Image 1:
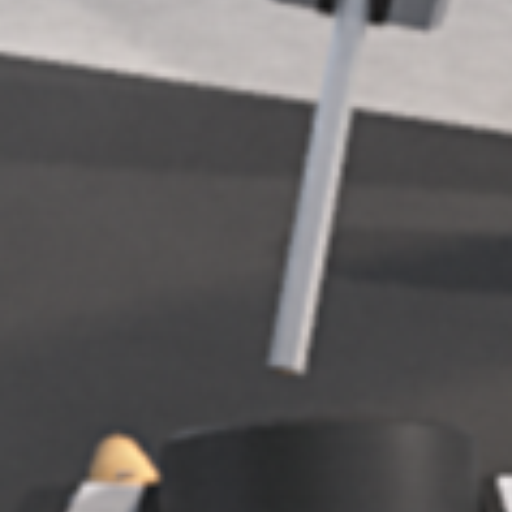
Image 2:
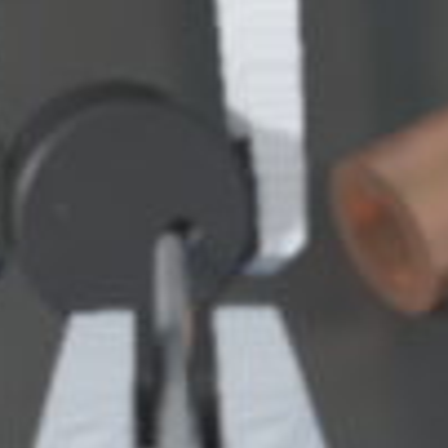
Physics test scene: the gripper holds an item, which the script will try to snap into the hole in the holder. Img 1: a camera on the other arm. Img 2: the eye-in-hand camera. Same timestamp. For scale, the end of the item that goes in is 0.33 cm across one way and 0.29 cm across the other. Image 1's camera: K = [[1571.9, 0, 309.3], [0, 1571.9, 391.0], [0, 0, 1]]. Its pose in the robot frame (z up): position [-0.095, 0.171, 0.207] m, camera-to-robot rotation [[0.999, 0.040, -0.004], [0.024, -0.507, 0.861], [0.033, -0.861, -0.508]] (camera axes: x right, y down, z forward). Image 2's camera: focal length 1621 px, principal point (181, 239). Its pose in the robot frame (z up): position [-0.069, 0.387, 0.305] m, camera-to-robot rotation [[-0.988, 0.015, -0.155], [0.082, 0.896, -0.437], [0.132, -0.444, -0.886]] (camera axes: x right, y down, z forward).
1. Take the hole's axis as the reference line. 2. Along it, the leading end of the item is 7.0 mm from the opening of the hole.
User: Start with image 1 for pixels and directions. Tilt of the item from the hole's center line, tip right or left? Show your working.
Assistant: Tip at (285, 371)
30 mm back along its center line: (339, 82)
If it were straight, that would be at (277, 77)
The difference has a component of 61.6 px right
At about 9.98 px/mm, that's 61.6 / 9.98 = 6.2 mm
Its tail end leans asin(6.2 / 30) = 12° that way, so its tip points left
Final answer: Left
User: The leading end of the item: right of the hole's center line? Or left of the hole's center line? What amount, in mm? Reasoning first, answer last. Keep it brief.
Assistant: Tip at (285, 371), hole at (256, 443)
Gap along the axis ≈ 7.0 mm
Pushed straight in, it lands at (286, 443)
Its miss has a component of 30.7 px right
Scale that way ≈ 10.41 px/mm
Offset = 30.7 / 10.41 = 2.9 mm
Final answer: Right, 2.9 mm
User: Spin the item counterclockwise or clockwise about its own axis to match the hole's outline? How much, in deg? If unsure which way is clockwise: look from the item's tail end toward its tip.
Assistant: Can't tell exactly from this view: somewhere between 10° clockwise and 30° counterclockwise. A closer look or another angle would help.
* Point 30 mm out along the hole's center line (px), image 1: (249, 144)
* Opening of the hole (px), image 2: (182, 230)
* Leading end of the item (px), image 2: (171, 246)
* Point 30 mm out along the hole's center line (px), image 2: (244, 297)
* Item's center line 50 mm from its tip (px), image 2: (176, 383)
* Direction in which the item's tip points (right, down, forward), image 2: [-0.02, -0.24, 0.97]
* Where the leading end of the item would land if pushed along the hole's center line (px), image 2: (159, 232)
